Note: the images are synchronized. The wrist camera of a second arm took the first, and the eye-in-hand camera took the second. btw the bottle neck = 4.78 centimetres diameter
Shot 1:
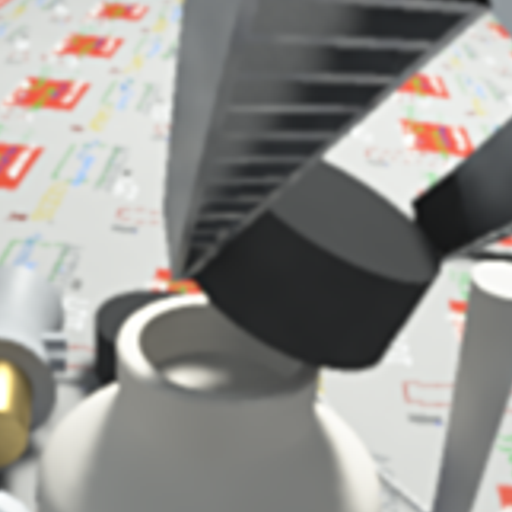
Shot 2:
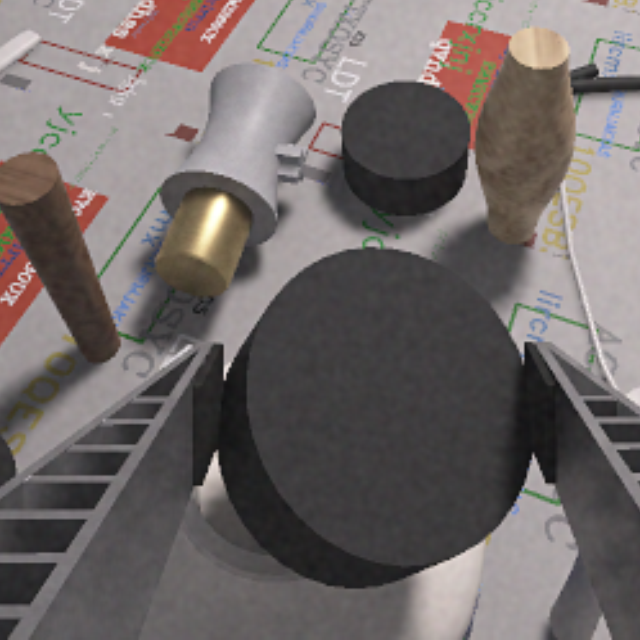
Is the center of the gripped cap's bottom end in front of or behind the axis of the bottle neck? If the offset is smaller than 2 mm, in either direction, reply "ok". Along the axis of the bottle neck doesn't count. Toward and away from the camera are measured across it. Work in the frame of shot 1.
behind
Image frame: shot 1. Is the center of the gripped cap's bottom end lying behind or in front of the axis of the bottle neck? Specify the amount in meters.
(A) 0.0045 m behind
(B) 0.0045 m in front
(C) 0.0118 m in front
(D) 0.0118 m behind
A
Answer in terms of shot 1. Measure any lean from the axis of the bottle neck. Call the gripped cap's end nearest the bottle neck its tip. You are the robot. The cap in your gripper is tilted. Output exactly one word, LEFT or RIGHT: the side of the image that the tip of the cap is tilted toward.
LEFT
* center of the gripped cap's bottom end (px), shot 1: [285, 295]
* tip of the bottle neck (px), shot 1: [221, 343]
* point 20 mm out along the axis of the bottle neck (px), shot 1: [228, 266]
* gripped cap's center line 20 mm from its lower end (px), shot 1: [328, 224]
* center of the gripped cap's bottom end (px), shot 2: [351, 429]
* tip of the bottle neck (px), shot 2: [284, 450]
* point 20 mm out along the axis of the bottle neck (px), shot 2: [275, 407]
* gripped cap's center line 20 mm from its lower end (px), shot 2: [387, 398]
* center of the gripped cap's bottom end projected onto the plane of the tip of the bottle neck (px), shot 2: [353, 454]
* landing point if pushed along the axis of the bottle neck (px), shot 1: [279, 340]
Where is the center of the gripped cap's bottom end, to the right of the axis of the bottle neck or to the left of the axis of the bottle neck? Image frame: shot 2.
right
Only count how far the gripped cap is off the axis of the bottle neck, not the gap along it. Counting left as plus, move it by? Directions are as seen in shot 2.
13.8 mm
